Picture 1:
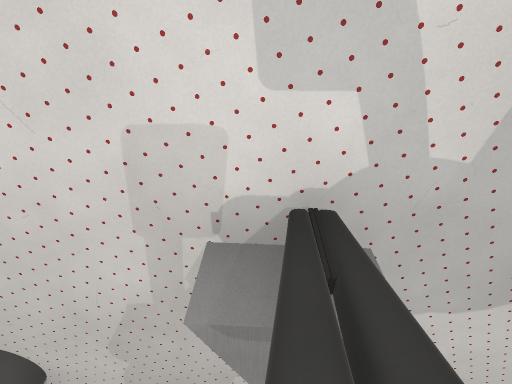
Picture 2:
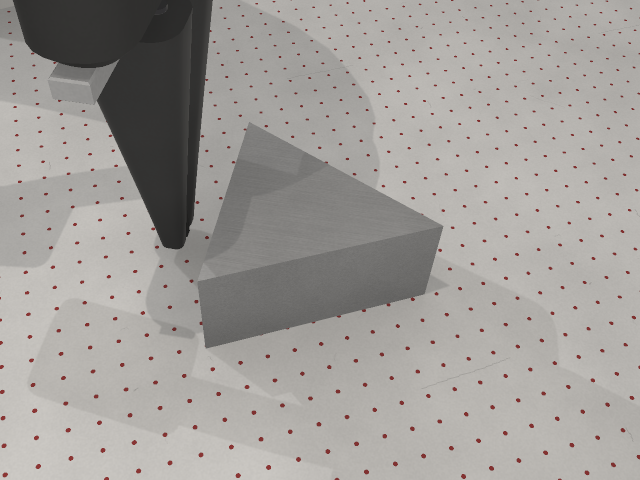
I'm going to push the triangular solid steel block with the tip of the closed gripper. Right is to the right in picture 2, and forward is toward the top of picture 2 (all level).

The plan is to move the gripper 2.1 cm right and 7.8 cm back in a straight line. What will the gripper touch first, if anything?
The triangular solid steel block
